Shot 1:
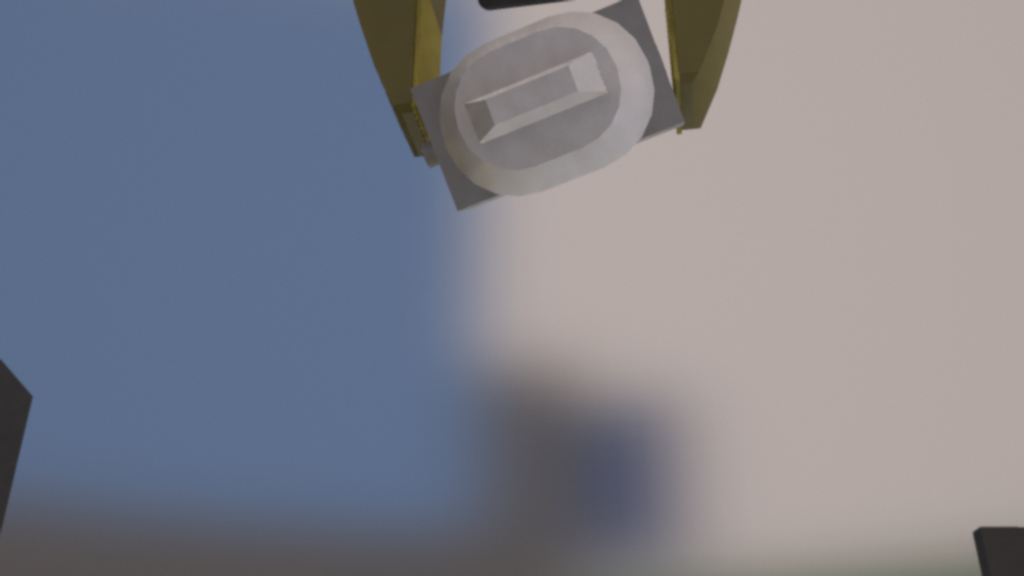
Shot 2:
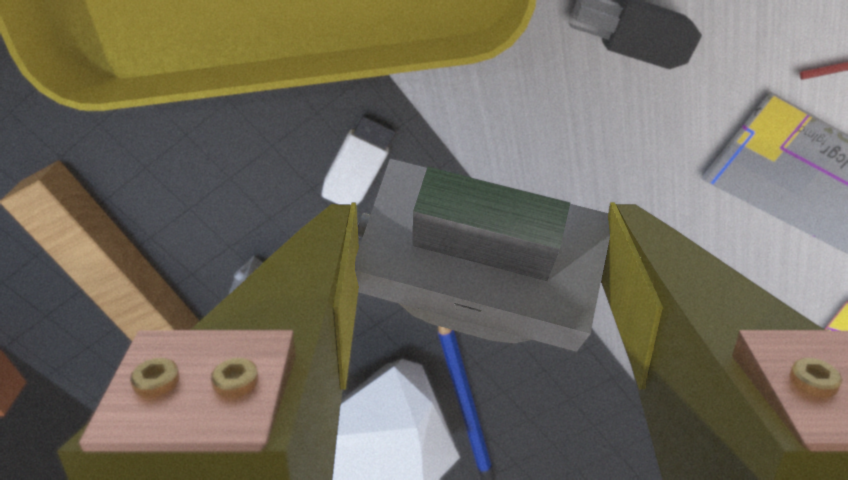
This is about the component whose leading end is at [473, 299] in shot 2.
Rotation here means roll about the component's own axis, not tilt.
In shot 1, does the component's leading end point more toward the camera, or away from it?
toward

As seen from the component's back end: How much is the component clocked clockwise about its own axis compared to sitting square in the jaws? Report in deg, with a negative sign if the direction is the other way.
15.9

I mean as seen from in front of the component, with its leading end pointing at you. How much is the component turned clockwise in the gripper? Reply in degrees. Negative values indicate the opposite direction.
-15.9

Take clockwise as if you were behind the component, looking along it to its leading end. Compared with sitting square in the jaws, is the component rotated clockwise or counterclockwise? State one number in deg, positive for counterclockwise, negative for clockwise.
-15.9
